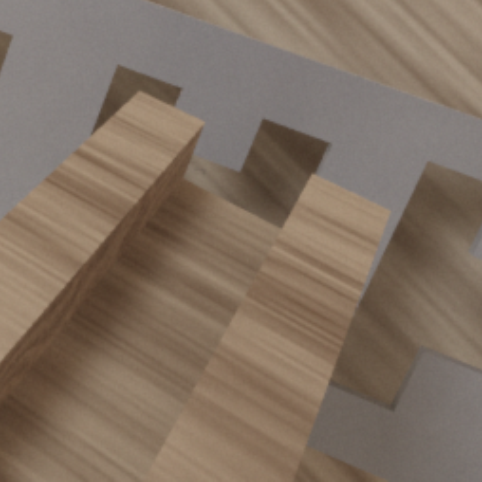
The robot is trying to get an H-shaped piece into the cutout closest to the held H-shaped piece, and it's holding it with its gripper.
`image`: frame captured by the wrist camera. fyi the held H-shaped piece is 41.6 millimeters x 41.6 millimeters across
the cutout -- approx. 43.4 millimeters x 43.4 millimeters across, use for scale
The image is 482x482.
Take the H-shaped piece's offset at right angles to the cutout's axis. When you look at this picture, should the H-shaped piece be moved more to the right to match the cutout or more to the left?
left
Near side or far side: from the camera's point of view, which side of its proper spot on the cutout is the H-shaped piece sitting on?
Near side
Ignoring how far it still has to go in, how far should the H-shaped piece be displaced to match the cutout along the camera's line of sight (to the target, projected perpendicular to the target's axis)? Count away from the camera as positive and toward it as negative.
+2 mm
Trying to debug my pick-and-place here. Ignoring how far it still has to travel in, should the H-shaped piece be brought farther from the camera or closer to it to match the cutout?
Farther
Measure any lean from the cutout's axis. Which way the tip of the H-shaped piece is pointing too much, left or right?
It points too much to the right.
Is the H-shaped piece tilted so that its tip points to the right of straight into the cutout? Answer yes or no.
yes
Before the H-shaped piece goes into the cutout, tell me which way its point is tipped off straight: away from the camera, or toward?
Toward
